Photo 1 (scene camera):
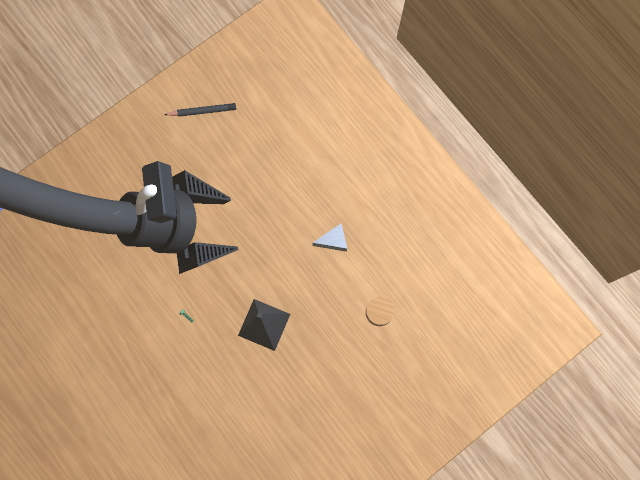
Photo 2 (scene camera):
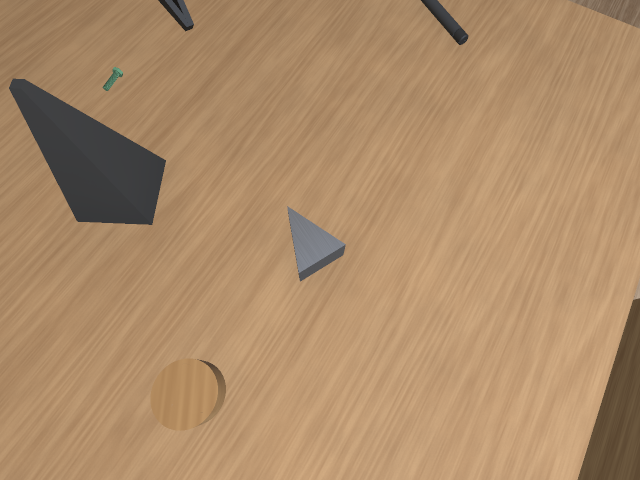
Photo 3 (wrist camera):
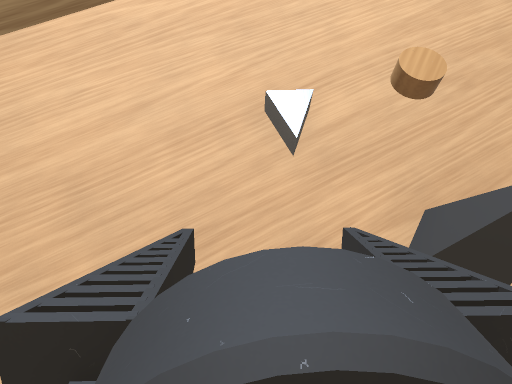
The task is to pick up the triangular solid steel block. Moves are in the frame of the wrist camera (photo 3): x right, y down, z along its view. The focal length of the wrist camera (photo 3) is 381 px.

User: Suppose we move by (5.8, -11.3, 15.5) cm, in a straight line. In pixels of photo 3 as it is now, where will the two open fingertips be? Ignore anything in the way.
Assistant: (294, 83) and (369, 83)

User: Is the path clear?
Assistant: No.

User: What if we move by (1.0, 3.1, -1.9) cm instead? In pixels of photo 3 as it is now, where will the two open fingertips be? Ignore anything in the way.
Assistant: (212, 334) and (377, 331)

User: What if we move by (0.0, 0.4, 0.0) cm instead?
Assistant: (194, 254) and (341, 252)

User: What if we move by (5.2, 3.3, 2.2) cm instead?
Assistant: (310, 306) and (439, 304)

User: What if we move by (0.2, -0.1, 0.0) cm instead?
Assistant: (200, 244) and (347, 243)
